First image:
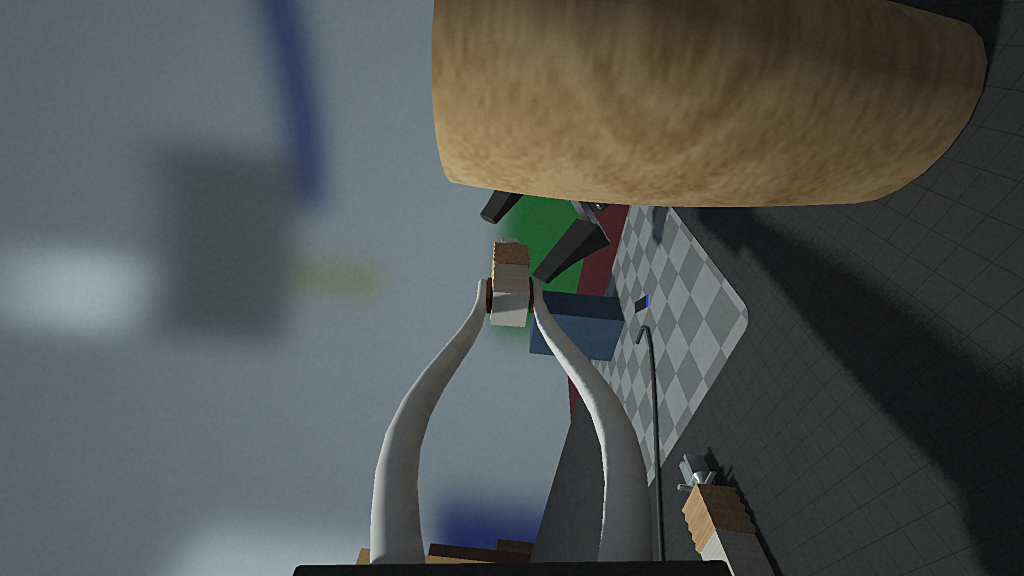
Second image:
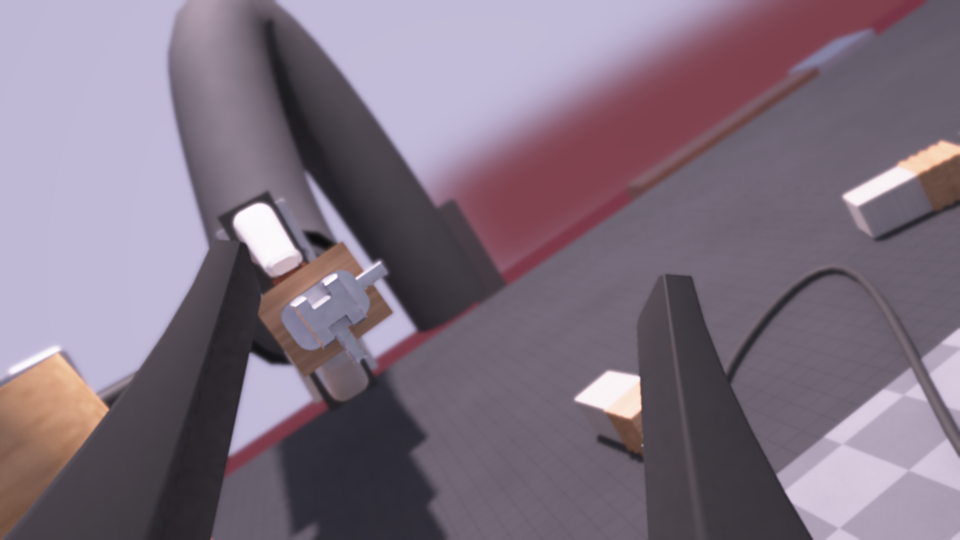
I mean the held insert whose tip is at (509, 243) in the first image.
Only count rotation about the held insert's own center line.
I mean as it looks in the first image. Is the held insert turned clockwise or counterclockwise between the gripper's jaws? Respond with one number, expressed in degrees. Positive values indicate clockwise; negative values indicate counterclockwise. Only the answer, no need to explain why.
+6

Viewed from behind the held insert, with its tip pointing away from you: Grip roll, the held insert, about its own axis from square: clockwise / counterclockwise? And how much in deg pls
6° clockwise

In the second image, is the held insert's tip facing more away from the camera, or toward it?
Toward
